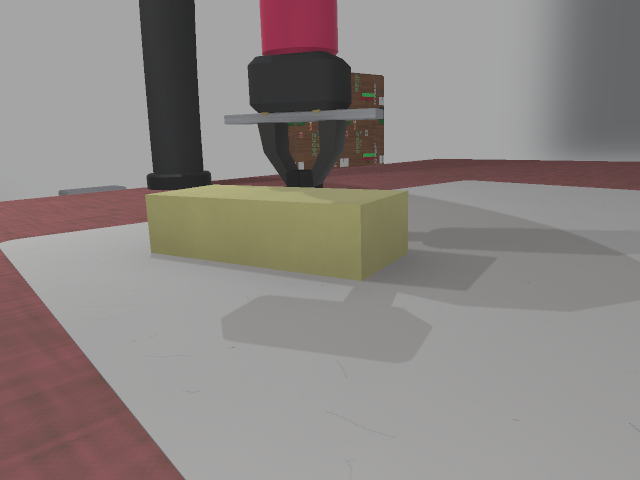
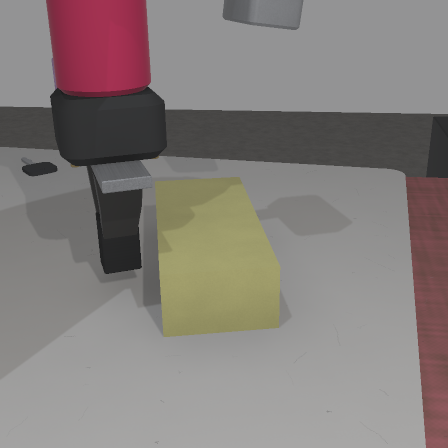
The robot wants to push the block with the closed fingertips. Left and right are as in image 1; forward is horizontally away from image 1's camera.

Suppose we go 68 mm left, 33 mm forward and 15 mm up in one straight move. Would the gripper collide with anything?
No.
